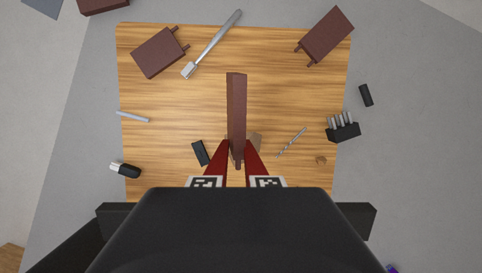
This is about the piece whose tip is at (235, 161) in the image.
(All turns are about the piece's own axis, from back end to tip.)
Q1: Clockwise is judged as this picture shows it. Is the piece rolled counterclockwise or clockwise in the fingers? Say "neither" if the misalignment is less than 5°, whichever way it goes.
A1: counterclockwise
